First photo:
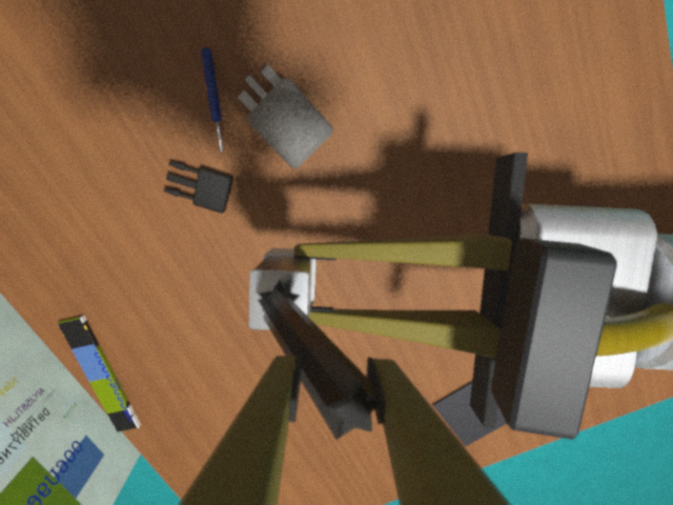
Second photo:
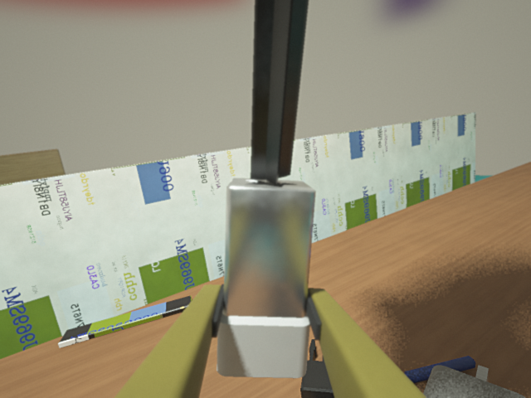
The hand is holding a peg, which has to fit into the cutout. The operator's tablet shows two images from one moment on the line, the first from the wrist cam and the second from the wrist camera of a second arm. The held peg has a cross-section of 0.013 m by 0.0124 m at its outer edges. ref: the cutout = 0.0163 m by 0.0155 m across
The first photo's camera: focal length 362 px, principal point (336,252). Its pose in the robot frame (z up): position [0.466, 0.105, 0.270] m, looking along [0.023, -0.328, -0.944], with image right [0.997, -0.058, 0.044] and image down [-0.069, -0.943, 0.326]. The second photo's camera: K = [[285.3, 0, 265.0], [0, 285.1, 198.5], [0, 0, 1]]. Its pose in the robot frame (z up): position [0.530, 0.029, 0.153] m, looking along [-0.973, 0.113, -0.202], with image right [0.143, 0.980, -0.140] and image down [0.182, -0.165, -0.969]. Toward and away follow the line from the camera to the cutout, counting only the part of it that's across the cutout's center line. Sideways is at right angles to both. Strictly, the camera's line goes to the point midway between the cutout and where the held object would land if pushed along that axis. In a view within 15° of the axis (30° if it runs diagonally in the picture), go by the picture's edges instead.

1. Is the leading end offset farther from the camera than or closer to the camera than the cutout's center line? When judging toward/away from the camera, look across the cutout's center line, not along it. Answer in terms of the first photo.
Farther
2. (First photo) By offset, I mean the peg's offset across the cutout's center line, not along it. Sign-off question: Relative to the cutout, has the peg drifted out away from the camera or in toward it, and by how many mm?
Out away from the camera, 1.1 mm
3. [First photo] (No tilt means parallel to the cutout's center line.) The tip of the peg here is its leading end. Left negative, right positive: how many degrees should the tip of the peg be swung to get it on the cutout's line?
19°
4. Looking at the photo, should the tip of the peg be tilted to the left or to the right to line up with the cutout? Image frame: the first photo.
To the right.
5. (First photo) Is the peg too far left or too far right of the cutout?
left
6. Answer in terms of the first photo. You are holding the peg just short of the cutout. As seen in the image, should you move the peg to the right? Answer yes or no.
Yes
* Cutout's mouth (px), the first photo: (278,301)
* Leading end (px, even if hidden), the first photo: (273,303)
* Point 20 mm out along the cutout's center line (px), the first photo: (271,317)
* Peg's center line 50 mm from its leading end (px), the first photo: (314,357)
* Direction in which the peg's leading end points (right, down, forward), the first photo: [-0.38, -0.15, 0.91]
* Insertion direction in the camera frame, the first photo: [-0.03, -0.14, 0.99]
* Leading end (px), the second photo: (268,176)
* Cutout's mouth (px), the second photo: (269,183)
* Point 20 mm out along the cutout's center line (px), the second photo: (273,115)
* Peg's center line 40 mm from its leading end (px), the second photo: (277,25)
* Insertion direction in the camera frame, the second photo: [-0.05, 0.98, 0.18]
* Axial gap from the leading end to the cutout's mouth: 1.9 mm
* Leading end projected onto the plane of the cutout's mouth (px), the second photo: (268,182)
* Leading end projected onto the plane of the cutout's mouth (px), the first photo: (274,302)
